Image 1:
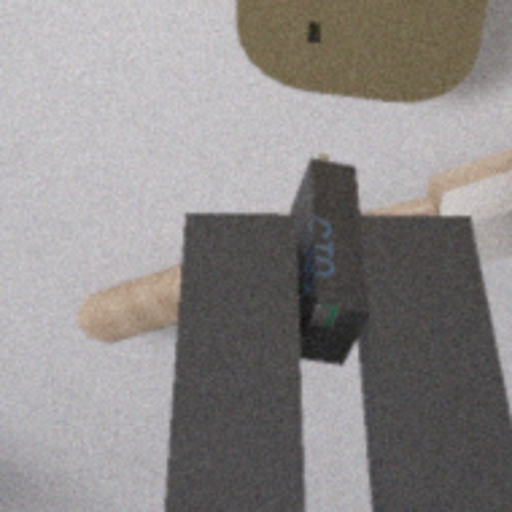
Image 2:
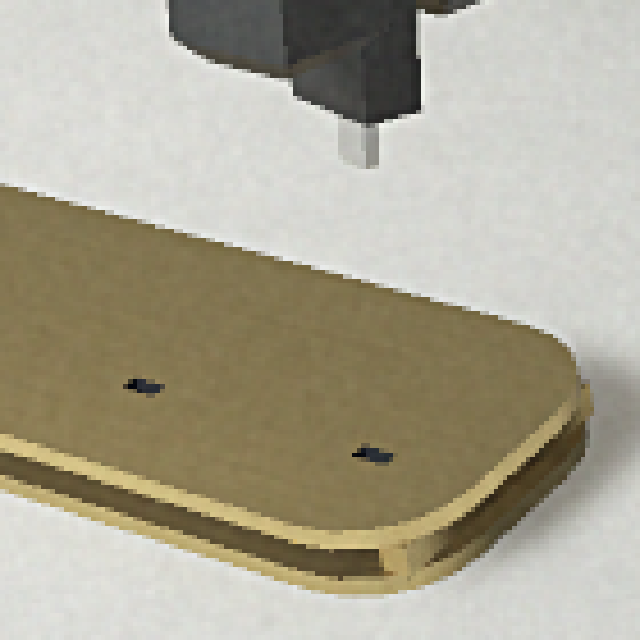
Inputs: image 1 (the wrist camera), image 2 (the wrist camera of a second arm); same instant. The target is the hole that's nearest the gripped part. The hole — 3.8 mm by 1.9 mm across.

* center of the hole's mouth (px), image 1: [314, 32]
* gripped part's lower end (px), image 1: [320, 161]
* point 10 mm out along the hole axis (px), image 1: [303, 74]
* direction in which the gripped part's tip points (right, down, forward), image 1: [0.03, -0.67, 0.74]
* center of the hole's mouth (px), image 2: [373, 455]
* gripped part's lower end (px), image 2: [360, 163]
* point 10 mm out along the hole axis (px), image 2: [352, 357]
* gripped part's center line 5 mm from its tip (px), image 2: [356, 104]
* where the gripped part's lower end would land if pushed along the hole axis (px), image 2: [414, 430]
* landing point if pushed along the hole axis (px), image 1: [346, 42]
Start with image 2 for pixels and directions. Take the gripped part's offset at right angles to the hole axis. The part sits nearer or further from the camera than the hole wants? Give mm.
Further, 2.8 mm.
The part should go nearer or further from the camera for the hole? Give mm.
Nearer, 2.8 mm.
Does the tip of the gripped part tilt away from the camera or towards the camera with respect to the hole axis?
towards
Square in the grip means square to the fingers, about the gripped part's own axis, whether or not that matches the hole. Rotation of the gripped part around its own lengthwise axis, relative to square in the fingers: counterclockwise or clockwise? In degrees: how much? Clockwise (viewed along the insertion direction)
Hard to tell from this view: probably between 17 degrees clockwise and 13 degrees counterclockwise. A closer look or another angle would help.
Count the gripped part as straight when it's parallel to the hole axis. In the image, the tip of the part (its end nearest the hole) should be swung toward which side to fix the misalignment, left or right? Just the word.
right
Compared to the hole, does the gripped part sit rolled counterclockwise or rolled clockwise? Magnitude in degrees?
Hard to tell from this view: probably between 29 degrees clockwise and 1 degree counterclockwise. I'd look again from closer, or from another side.
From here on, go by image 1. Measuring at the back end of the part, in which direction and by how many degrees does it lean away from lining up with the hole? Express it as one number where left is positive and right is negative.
-11°
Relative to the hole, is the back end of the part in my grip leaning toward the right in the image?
Yes
